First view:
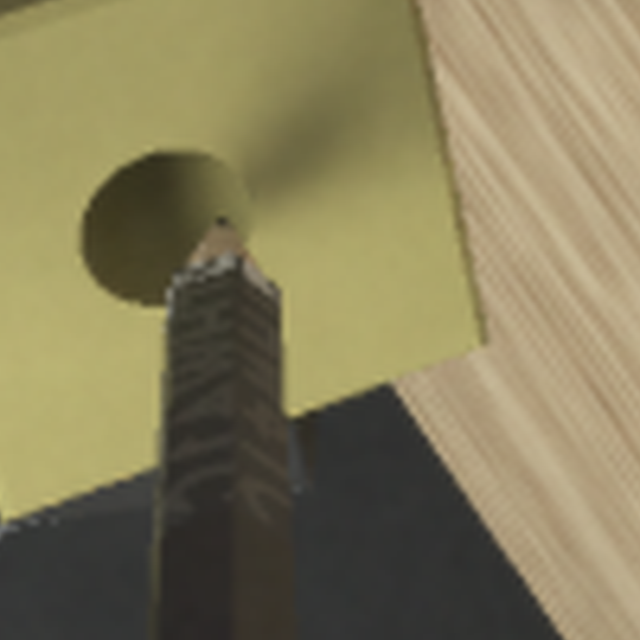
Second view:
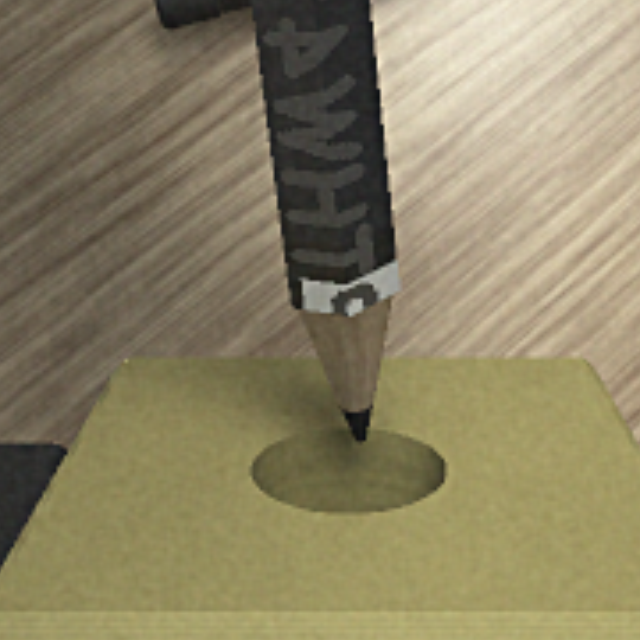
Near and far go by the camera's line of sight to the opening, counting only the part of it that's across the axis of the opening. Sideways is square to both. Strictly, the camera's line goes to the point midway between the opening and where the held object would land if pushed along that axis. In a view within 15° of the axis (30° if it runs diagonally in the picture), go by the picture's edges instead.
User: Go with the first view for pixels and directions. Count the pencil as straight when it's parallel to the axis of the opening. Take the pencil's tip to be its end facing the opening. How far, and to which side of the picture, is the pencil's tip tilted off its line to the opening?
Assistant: 13° to the right

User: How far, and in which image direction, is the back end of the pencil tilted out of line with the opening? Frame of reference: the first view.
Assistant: 13° to the left

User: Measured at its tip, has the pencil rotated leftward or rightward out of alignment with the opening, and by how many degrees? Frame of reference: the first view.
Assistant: Rightward, 13°

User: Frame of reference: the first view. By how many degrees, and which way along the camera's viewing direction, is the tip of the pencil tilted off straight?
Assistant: 9° away from the camera

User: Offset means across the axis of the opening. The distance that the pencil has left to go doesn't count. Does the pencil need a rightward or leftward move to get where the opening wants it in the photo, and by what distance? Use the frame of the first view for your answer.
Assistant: Leftward, 4.5 mm

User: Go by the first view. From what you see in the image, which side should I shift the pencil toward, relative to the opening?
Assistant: The left

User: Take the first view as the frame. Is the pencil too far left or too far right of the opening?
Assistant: right
